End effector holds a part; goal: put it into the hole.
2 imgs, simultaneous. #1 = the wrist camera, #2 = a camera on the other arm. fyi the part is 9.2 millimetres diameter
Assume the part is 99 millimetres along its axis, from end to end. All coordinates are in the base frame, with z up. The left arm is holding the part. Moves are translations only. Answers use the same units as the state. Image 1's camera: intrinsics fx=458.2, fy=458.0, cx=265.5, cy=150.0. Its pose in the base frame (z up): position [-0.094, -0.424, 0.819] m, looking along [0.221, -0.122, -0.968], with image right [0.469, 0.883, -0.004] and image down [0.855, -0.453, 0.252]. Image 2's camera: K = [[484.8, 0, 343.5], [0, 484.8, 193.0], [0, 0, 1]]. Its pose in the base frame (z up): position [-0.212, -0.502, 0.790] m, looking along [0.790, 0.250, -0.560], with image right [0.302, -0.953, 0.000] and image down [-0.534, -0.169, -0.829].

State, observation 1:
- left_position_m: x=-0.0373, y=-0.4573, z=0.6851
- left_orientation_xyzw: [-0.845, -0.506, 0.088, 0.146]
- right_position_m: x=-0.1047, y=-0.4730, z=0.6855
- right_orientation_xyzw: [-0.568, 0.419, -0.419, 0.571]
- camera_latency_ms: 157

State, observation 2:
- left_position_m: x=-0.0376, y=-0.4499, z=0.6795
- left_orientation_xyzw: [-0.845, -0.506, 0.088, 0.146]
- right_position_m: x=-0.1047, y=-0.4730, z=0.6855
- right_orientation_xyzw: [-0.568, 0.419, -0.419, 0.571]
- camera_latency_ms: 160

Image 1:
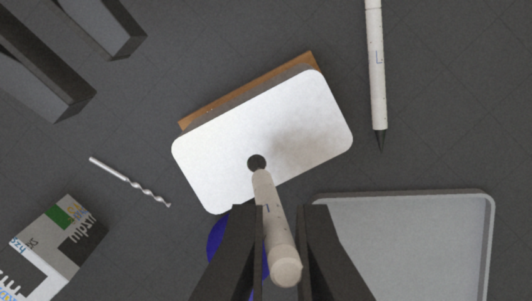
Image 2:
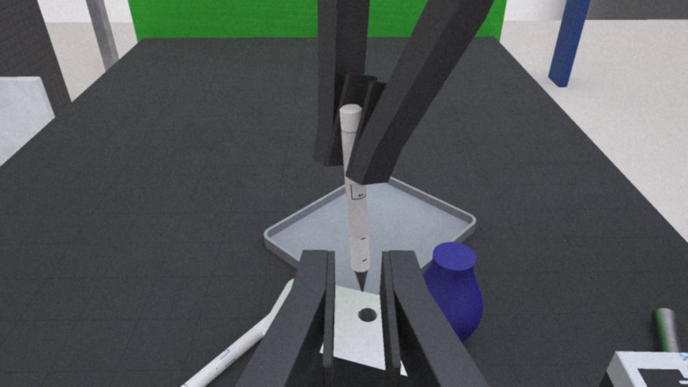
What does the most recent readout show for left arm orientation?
[-0.845, -0.506, 0.088, 0.146]
